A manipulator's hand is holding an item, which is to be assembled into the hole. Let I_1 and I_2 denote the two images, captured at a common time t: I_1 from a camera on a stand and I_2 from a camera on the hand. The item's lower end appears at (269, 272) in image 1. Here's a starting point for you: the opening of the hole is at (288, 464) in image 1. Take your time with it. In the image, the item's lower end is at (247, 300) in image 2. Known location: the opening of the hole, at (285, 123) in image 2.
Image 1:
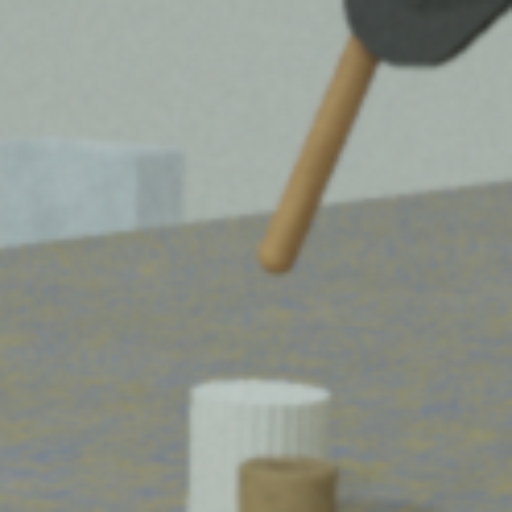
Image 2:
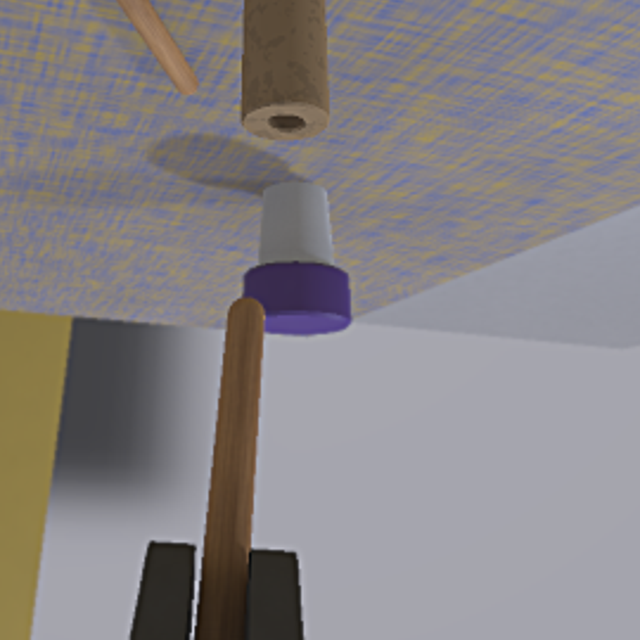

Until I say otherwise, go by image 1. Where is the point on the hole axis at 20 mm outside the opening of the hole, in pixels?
(293, 316)
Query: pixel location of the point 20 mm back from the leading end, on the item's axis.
(328, 134)
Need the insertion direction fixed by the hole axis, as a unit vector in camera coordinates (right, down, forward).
[-0.05, 0.97, 0.22]
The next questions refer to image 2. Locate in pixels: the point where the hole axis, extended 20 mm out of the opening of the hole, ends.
(286, 256)
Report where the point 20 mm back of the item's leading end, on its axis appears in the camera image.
(235, 448)
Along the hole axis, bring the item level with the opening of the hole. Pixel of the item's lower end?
(250, 134)
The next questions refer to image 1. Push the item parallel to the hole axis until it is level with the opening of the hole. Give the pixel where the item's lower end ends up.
(264, 455)
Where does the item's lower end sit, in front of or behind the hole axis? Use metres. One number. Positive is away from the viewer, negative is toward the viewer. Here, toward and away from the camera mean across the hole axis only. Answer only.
0.0057
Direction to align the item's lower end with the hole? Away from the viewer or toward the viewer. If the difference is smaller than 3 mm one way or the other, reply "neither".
toward
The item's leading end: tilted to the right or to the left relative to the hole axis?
left
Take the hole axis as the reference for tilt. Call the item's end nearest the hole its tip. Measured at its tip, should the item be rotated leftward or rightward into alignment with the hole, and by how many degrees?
Rightward, 21°
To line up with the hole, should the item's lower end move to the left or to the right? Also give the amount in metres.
0.0033 m right
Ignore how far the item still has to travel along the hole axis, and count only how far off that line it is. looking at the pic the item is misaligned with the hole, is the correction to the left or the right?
to the right
